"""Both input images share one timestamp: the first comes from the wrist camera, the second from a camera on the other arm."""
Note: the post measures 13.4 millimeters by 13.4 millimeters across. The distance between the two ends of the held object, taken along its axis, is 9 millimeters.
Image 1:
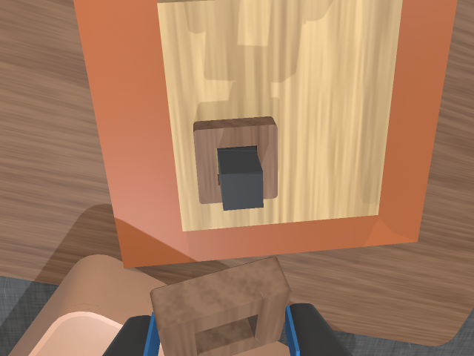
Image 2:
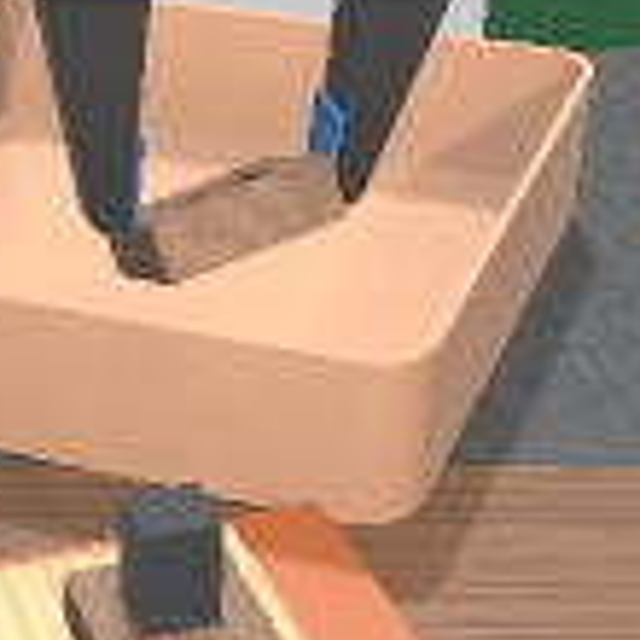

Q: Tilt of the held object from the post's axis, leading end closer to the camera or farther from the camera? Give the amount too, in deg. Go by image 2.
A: closer, 18.5 degrees
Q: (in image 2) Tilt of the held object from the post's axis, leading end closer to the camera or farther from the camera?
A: closer
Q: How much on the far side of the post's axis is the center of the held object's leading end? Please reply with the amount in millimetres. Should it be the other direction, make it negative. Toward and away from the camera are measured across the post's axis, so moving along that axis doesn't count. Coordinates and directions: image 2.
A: 10.5
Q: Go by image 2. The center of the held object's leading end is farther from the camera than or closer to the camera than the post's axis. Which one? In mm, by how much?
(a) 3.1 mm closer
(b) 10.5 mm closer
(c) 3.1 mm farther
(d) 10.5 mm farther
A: d
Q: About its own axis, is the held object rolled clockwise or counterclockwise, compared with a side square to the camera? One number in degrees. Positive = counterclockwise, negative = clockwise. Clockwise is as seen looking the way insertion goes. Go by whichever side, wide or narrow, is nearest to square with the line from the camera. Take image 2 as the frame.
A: 15.8
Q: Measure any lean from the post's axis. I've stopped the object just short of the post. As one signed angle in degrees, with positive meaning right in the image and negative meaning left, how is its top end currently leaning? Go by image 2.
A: -19.6°
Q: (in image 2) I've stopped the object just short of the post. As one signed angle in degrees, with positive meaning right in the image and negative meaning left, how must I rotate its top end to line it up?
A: 19.6°
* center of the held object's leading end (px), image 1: [215, 300]
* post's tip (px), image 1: [242, 191]
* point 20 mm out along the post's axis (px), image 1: [249, 224]
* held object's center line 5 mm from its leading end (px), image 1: [221, 319]
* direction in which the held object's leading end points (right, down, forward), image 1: [-0.31, -0.73, 0.61]
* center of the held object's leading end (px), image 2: [230, 247]
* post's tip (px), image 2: [171, 509]
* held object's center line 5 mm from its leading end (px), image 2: [220, 216]
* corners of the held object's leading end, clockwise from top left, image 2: [118, 277], [285, 211], [351, 215], [168, 287]
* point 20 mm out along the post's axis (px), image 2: [173, 404]
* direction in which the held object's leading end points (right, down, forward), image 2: [0.34, 0.90, 0.26]
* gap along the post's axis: 42.2 mm
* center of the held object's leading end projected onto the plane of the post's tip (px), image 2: [222, 475]
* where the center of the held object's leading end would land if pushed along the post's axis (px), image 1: [209, 212]
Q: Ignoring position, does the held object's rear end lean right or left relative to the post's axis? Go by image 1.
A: right
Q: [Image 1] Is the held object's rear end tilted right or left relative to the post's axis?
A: right
